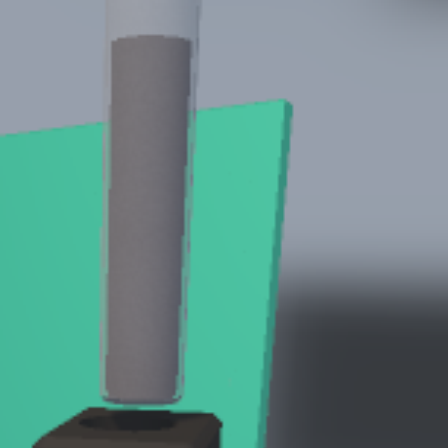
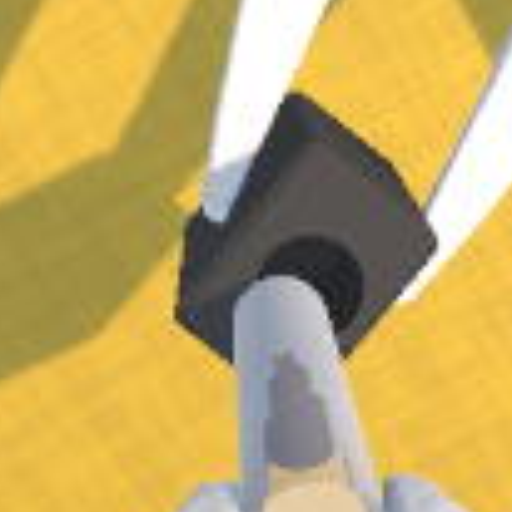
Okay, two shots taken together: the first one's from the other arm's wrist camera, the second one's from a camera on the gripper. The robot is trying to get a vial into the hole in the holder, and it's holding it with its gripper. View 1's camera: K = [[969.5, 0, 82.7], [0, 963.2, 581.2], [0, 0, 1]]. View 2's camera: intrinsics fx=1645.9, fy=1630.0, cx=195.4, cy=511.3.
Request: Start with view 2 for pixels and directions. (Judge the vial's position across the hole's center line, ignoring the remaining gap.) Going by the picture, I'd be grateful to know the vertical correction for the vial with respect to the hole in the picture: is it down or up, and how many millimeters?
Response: Up, 4.2 mm
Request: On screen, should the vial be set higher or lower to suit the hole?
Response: higher
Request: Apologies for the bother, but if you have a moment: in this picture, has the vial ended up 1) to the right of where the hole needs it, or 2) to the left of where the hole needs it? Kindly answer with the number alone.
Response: 2
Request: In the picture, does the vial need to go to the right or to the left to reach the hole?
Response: It needs to go to the right.
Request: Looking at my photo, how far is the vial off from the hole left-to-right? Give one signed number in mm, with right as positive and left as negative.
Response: -4.5 mm
